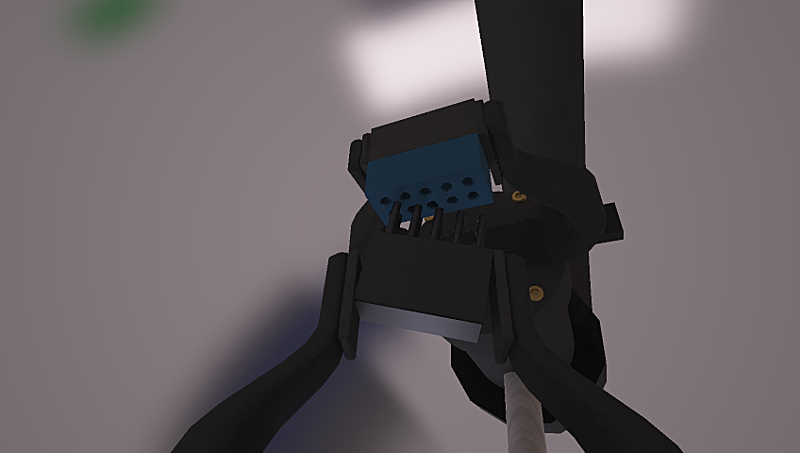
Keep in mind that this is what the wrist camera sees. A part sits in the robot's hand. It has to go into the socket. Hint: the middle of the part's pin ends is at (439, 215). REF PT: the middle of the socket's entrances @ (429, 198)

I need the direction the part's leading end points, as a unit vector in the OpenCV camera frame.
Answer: [0.22, -0.83, 0.51]

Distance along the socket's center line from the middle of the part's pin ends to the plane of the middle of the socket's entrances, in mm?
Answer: 3.4 mm

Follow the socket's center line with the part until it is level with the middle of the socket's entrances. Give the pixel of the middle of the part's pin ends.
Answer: (439, 205)

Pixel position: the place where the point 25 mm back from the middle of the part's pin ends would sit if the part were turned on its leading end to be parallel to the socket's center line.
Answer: (441, 309)

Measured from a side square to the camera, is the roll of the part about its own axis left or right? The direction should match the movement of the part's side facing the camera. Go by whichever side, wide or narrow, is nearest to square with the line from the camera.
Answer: left

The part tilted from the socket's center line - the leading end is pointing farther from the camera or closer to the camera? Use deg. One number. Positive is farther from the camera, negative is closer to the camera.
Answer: -4

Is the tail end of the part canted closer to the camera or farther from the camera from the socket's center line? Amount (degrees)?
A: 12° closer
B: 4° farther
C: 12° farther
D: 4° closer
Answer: B

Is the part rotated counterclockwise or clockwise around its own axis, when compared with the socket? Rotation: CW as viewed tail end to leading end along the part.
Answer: clockwise

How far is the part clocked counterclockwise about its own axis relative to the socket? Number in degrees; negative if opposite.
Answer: -19

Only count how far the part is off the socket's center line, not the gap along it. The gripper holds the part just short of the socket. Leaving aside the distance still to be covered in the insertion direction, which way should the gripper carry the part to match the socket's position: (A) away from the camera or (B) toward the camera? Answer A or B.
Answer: B

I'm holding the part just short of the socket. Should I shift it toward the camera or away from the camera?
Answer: I should shift it toward the camera.

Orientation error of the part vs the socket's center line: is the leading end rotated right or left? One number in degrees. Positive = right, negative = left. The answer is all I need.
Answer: 11
